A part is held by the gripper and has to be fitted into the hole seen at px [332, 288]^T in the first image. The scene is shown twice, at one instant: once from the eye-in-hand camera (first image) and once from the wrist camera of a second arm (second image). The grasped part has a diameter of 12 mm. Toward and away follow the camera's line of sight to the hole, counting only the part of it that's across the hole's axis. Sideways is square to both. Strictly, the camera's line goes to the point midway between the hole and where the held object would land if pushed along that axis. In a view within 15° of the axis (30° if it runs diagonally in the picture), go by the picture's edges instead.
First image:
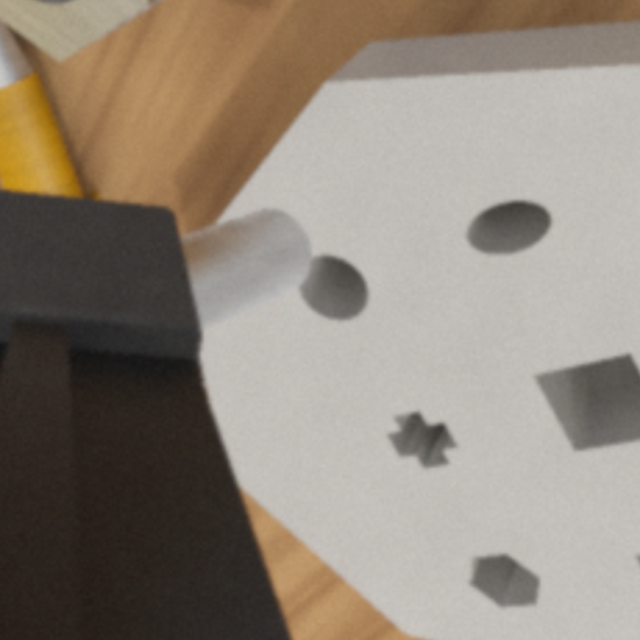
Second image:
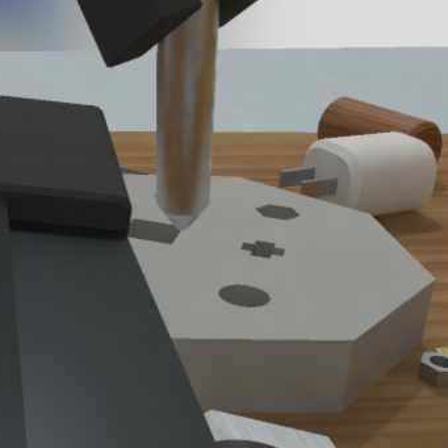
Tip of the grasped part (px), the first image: [299, 240]
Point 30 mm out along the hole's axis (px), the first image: [258, 384]
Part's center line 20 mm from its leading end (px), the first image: [219, 272]
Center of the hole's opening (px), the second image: [244, 295]
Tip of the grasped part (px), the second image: [182, 225]
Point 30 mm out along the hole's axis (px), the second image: [259, 182]
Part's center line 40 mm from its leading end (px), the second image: [186, 67]
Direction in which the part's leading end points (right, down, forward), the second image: [0.06, 0.78, 0.62]
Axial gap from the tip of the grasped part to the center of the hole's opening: 22.3 mm
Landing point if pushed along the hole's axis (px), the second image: [173, 312]
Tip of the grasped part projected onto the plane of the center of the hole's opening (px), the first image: [355, 177]
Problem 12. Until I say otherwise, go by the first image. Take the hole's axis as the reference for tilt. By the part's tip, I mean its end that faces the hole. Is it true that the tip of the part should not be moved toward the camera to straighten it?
No
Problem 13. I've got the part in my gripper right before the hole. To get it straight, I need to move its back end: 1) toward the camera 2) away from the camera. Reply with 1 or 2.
2
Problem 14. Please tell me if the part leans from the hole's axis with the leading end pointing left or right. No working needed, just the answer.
Right
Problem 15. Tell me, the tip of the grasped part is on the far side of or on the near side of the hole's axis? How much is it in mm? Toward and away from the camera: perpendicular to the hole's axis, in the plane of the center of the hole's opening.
Near side, 20.1 mm
